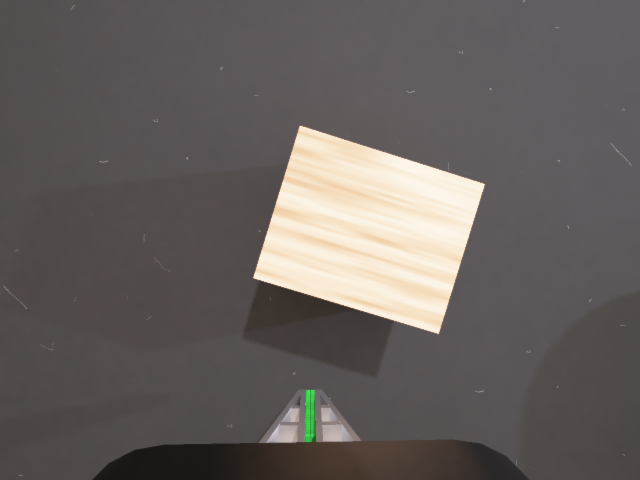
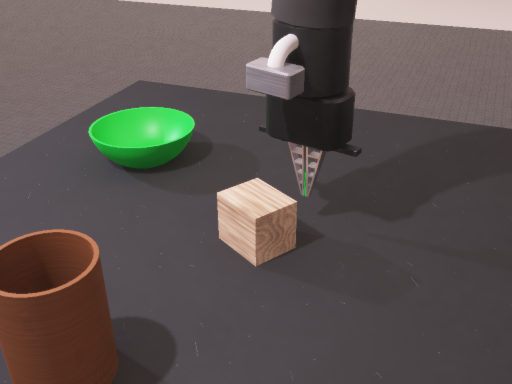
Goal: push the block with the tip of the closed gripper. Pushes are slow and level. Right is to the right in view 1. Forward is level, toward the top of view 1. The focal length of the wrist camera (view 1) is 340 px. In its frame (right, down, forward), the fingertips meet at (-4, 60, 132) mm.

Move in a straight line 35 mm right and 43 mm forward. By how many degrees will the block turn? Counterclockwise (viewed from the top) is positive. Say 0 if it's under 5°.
19

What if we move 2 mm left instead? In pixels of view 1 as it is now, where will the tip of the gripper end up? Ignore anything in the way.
(303, 395)

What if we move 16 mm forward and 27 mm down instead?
(310, 334)

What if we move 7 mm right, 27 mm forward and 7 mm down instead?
(327, 322)
